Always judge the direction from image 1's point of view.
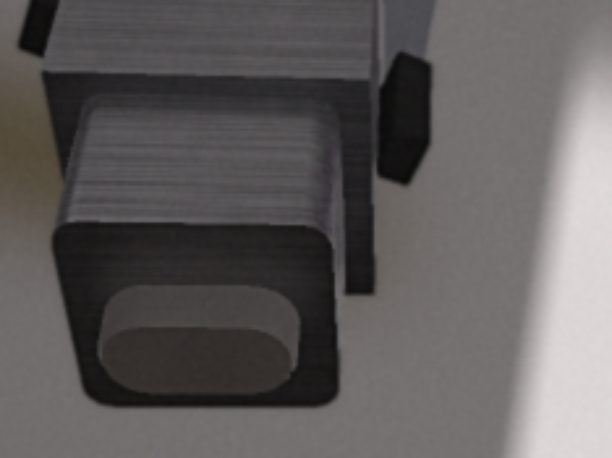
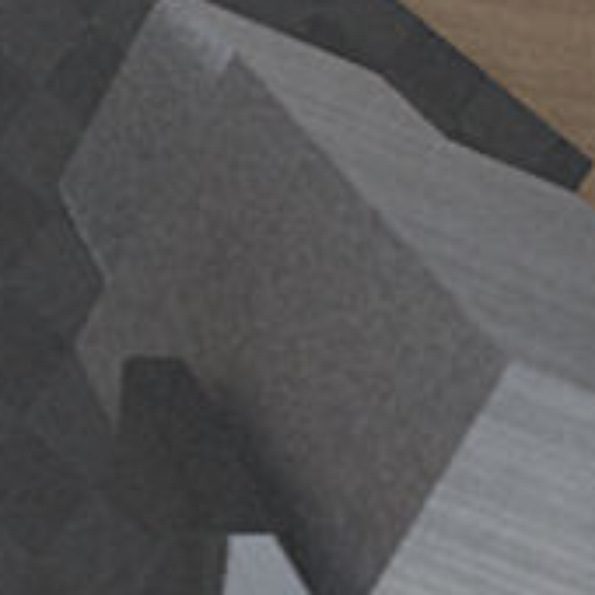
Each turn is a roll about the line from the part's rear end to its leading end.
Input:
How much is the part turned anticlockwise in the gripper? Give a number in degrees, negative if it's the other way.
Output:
22
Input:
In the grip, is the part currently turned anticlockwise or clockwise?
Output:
anticlockwise
